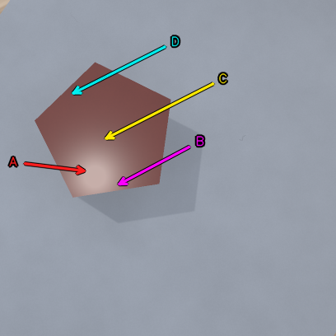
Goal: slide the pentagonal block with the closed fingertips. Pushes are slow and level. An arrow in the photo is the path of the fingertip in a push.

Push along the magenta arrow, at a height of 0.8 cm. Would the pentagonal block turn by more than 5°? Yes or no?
Yes

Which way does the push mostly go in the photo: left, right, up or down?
left

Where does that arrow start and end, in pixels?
From (189, 146) to (119, 184)
